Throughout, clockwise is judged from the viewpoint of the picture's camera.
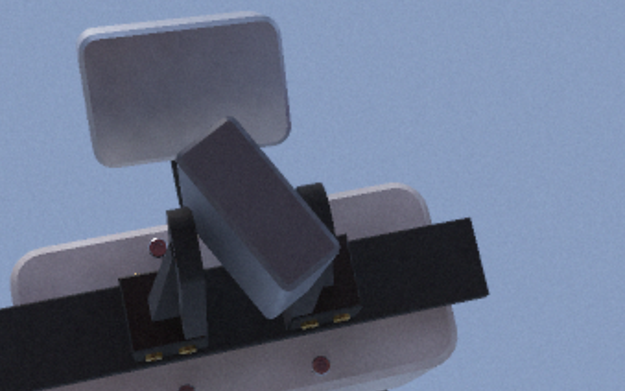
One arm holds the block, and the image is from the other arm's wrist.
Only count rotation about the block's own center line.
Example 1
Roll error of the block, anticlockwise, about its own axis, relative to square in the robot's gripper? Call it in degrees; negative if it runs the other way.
28
